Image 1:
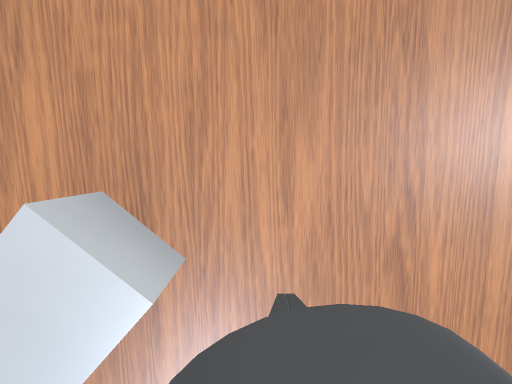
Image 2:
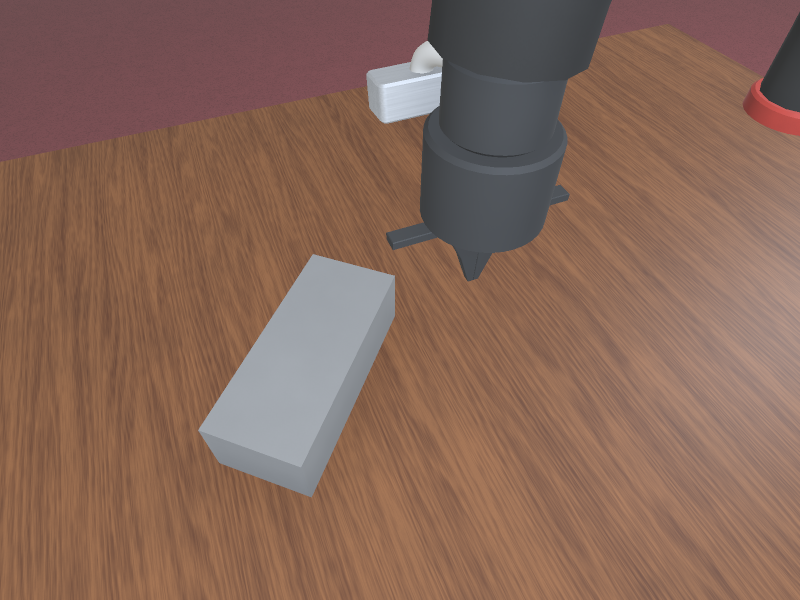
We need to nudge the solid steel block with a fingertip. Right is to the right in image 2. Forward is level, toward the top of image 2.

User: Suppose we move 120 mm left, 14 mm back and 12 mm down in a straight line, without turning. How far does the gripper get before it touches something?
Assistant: About 46 mm
